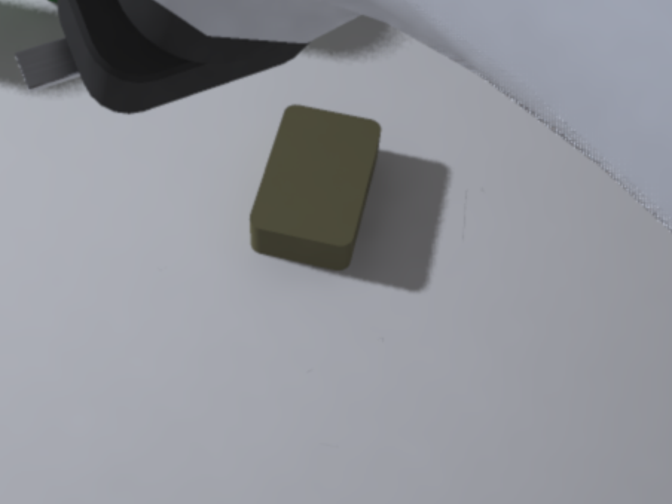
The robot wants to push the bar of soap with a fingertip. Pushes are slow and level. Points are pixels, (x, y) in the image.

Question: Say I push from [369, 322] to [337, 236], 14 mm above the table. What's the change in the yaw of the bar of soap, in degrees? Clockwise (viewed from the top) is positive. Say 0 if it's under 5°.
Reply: 0
